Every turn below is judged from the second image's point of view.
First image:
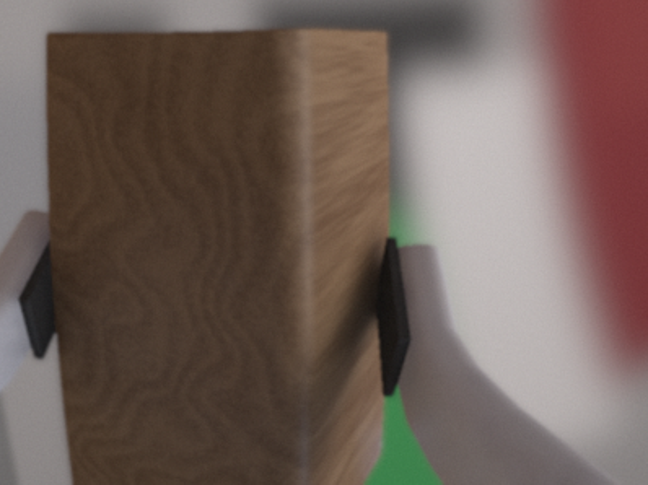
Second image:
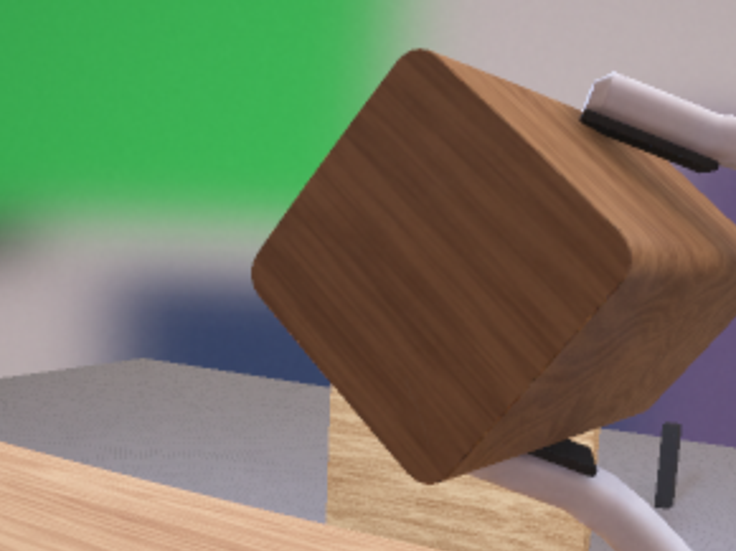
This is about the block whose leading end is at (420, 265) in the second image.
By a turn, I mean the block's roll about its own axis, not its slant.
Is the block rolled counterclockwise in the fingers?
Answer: No
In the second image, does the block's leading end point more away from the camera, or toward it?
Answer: Toward
